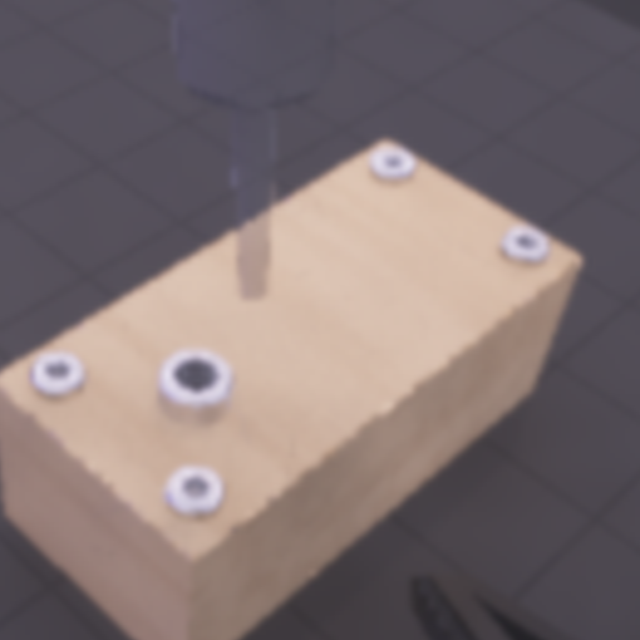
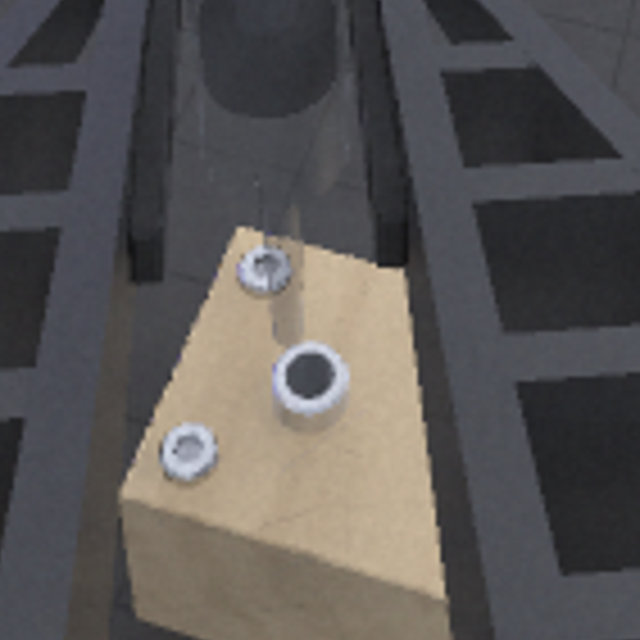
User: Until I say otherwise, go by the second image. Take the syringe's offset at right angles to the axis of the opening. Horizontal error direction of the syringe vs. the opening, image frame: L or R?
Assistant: L
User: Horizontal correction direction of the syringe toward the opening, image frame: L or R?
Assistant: R
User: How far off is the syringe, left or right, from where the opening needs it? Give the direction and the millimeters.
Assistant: 2.0 mm left
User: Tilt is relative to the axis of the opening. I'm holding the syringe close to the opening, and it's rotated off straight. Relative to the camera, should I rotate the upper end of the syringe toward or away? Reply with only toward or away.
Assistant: toward
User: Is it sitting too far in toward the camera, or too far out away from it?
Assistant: Too far in toward the camera
